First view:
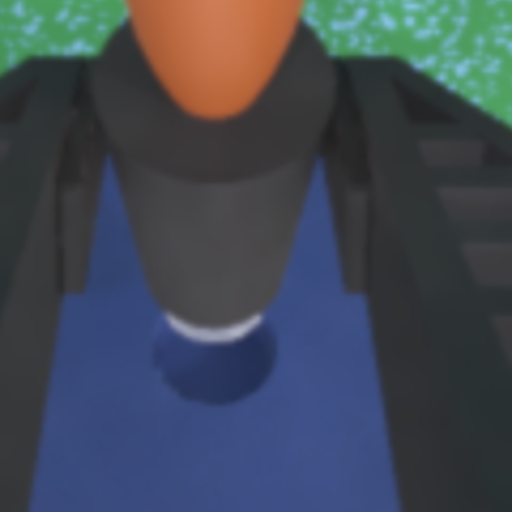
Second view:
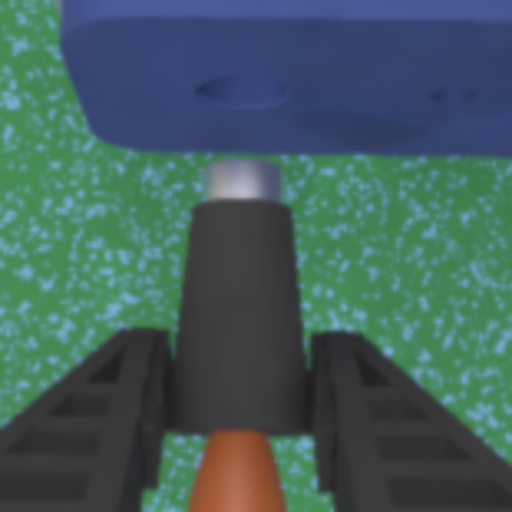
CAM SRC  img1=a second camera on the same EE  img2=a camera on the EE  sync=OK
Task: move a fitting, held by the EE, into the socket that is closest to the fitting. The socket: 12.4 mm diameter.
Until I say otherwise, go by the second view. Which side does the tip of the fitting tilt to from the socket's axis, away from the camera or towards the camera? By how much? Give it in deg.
0 deg
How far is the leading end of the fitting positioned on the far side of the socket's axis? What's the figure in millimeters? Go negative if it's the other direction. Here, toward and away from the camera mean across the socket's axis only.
0.0
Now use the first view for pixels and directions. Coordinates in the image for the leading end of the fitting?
(214, 295)
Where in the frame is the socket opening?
(214, 345)
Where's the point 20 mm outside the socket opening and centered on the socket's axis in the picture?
(214, 249)
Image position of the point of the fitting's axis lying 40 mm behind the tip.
(214, 54)
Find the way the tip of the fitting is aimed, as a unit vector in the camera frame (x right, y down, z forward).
[0.00, 0.64, 0.77]
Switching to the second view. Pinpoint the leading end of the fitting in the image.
(242, 169)
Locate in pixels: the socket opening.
(243, 93)
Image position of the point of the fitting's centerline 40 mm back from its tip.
(238, 459)
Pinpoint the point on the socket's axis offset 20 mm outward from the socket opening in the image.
(241, 233)
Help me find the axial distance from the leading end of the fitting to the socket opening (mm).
10.9 mm
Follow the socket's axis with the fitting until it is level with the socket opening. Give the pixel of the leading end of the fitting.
(243, 93)
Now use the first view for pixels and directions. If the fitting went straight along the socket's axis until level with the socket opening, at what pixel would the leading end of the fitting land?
(214, 345)
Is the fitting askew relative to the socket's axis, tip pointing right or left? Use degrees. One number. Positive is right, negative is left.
0
